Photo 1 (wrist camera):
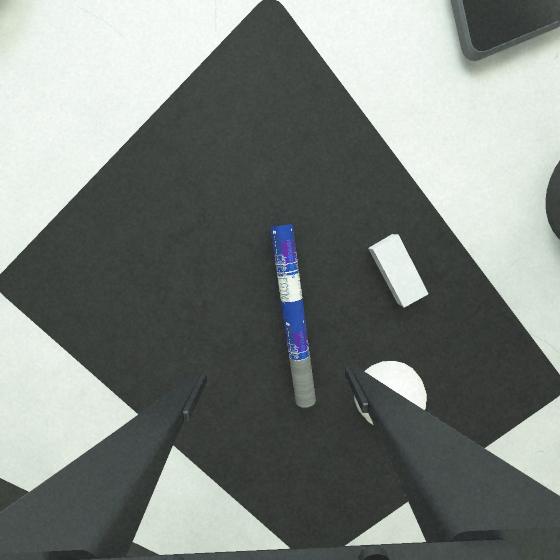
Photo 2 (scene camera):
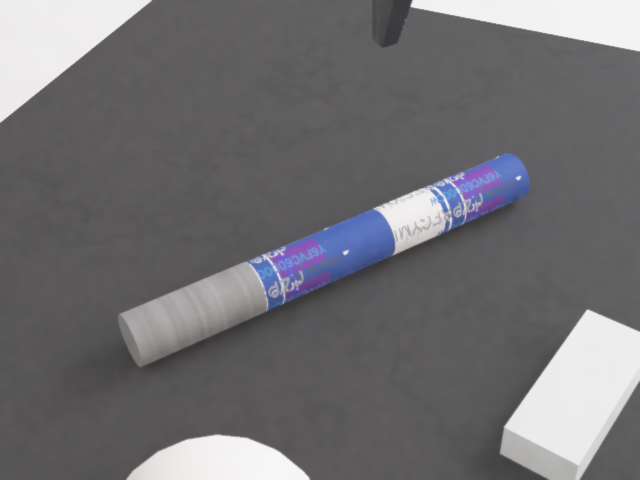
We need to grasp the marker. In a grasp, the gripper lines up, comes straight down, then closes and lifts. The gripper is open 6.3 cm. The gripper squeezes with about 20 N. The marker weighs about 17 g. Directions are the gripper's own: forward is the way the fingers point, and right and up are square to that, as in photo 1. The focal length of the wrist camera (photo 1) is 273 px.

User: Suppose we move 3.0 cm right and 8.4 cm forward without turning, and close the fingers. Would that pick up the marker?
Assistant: Yes.

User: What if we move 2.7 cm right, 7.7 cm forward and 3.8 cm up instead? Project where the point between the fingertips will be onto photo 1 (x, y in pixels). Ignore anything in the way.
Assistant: (311, 264)

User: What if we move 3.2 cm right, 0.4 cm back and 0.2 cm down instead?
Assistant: (347, 380)

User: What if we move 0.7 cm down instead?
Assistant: (276, 387)

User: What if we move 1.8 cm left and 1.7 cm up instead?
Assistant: (235, 341)

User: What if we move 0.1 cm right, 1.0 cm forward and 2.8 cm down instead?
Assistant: (280, 413)

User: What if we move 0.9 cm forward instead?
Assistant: (275, 363)

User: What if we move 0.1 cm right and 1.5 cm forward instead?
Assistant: (277, 358)

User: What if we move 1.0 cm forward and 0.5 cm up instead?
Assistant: (275, 354)
